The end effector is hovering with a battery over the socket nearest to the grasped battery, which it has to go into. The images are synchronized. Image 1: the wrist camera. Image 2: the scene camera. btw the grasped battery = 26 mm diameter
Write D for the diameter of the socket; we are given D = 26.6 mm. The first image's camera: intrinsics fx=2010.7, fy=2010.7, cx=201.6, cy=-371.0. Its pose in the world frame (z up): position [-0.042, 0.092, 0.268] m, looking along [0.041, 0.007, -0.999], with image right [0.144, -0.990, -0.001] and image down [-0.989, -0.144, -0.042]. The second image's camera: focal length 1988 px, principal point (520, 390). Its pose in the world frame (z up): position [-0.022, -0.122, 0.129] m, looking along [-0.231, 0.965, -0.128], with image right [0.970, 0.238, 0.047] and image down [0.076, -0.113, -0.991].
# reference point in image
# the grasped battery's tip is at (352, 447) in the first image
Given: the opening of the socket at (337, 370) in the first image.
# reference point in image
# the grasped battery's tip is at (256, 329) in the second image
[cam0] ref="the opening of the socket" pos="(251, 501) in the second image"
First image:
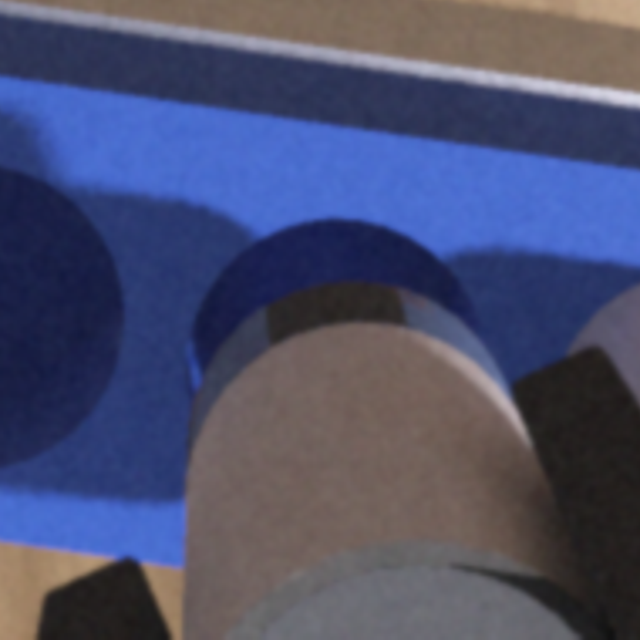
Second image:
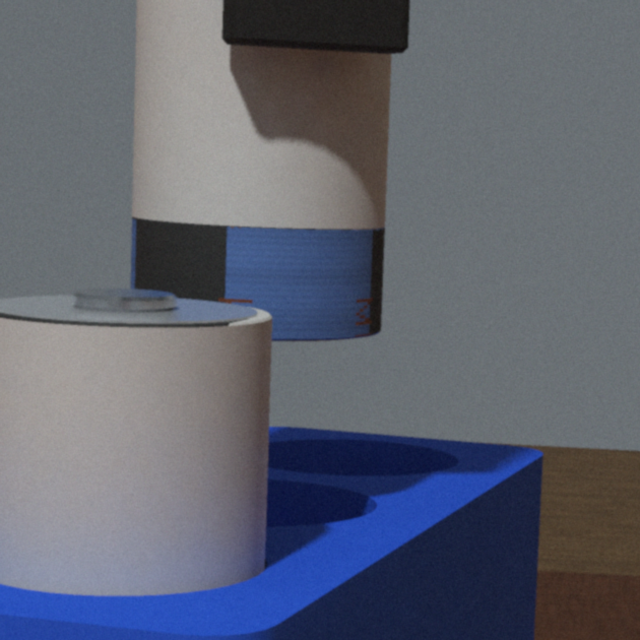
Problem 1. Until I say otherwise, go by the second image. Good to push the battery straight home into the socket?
Yes. It's lined up and straight, so guide it straight in.

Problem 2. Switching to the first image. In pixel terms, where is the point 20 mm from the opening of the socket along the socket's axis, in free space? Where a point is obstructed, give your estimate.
(354, 455)

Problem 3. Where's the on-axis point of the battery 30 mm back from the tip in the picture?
(386, 619)

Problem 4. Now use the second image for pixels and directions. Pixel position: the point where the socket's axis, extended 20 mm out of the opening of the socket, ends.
(256, 312)

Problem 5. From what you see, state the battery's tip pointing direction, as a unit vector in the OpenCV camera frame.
[-0.05, 0.99, 0.13]

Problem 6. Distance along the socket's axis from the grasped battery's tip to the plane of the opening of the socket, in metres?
0.0183 m

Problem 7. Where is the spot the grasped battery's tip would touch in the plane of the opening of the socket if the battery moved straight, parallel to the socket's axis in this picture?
(250, 501)

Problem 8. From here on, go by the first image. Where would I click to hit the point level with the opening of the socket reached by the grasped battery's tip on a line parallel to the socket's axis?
(337, 371)

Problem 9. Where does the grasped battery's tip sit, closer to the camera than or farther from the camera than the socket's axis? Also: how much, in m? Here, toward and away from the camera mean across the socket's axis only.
0.0000 m
